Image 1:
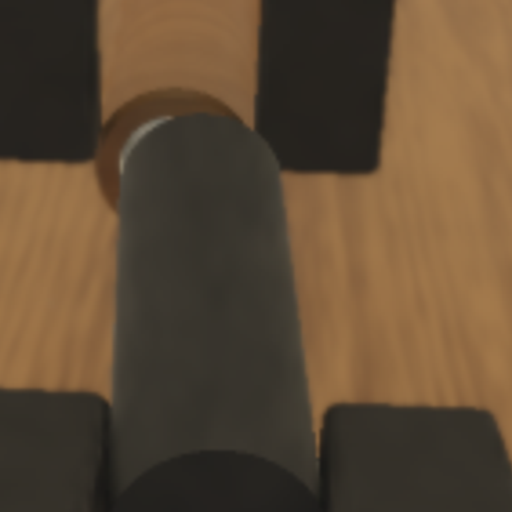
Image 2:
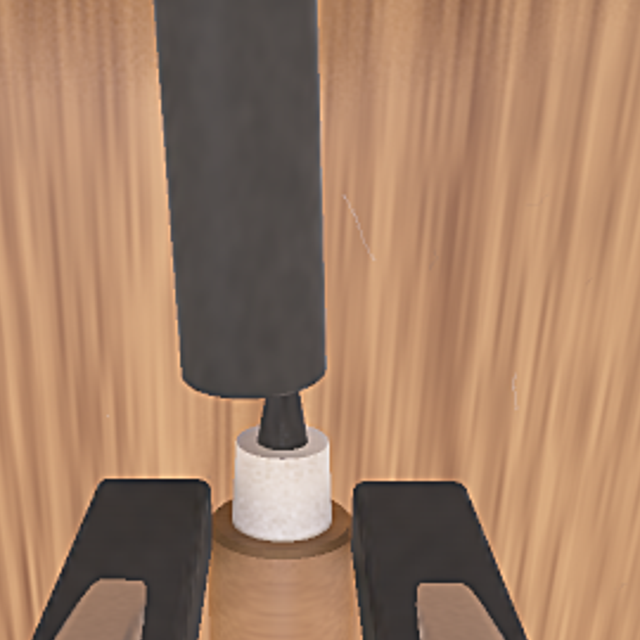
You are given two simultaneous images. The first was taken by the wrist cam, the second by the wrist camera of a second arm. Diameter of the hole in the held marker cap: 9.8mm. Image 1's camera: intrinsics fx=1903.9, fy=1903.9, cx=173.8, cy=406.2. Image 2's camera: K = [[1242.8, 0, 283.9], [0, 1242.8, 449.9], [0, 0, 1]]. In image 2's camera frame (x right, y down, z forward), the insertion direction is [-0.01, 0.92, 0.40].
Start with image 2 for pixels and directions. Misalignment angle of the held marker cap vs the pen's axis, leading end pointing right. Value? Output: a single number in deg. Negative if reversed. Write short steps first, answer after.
Leading end at (254, 374)
20 mm back along its center line: (241, 119)
If it were straight, that would be at (254, 119)
The difference has a component of 12.7 px left
At about 13.56 px/mm, that's 12.7 / 13.56 = 0.9 mm
Its rear end leans asin(0.9 / 20) = 3° that way, so its leading end points right
Answer: 3
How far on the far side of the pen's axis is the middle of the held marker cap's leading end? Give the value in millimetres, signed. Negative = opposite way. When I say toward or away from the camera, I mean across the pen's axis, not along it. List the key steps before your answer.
Image 2: leading end at (254, 374), pen at (283, 386)
Image 1: leading end at (200, 187), pen at (168, 238)
Let g be the gap along the axis, d the offset away from image 2's camera, and s the offset to the right in image 2
s ≈ -2.4 mm
In image 2 it looks 0.9 mm out along the axis: 0.94 g + 0.35 d = 0.9
In image 1 it looks -3.9 mm out along the axis: 0.45 g + 0.89 d + 0.07 s = -3.9
Solving: g = 3.1 mm, d = -5.8 mm
Answer: -5.8
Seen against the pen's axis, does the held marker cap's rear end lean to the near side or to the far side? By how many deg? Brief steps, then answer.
If it were straight, the held marker cap would be seen about 70° from end-on
It's seen about 70° from end-on
Its rear end leans 70 - 70 = 0°
Answer: 0°
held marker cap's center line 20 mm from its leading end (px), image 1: (206, 322)
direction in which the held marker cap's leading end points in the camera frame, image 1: [-0.01, -0.52, 0.85]
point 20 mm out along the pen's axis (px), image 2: (285, 149)
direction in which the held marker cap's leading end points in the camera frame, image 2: [0.04, 0.92, 0.40]
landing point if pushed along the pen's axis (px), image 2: (254, 410)
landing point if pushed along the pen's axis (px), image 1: (202, 168)
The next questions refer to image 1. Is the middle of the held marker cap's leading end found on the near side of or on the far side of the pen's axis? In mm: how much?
5.9 mm to the near side
